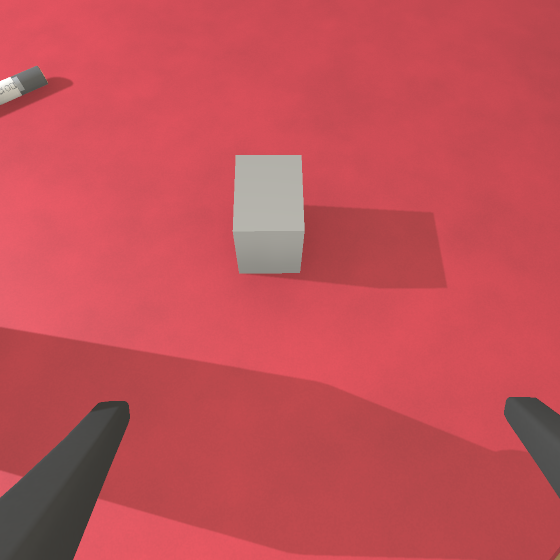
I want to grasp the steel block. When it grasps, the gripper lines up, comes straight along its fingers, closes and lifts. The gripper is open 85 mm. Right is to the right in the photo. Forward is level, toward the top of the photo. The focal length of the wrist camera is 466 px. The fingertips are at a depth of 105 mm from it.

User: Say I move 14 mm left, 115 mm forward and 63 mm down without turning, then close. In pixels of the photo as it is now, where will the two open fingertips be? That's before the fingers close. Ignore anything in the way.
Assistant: (173, 177) and (359, 176)

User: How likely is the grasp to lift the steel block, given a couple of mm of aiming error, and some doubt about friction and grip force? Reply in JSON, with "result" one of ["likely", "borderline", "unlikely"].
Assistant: {"result": "likely"}

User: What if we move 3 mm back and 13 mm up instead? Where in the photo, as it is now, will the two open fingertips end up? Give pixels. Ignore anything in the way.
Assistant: (109, 414) and (536, 409)

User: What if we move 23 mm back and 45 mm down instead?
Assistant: (161, 522) and (453, 518)

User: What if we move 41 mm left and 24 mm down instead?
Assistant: (1, 427) and (315, 423)
